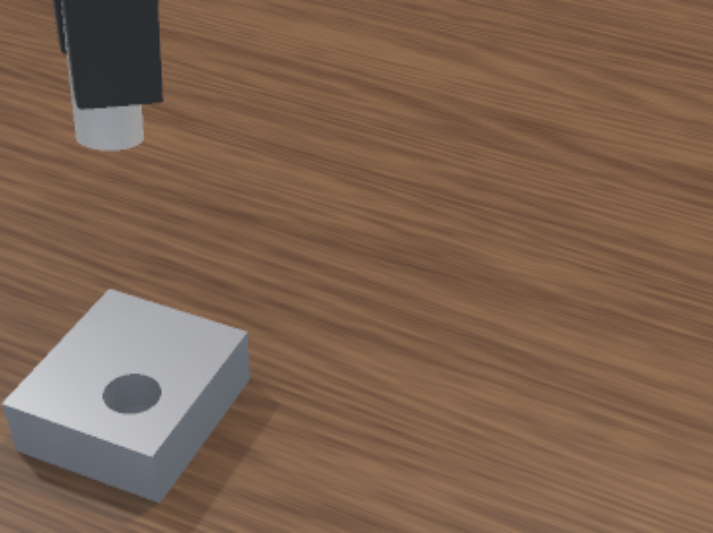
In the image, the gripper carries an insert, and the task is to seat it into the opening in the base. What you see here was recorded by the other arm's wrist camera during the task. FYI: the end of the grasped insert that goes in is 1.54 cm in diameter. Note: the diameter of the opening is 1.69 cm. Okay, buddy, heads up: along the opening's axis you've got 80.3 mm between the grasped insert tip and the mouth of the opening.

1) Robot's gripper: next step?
Tilt the insert's back end 4.0° to the left and 8.8° toward the viewer, pivoting on its lower end. Shift the insert 5 mm to the left. Then slide it straight in.
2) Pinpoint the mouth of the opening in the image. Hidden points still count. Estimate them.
(132, 393)
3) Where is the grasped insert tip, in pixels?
(110, 137)
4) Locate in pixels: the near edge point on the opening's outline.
(135, 413)
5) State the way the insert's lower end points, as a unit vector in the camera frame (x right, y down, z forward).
[-0.06, 0.75, 0.65]
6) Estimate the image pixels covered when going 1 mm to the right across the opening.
3.5
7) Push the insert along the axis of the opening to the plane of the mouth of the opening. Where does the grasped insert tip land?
(150, 390)
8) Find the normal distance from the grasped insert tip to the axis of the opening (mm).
5
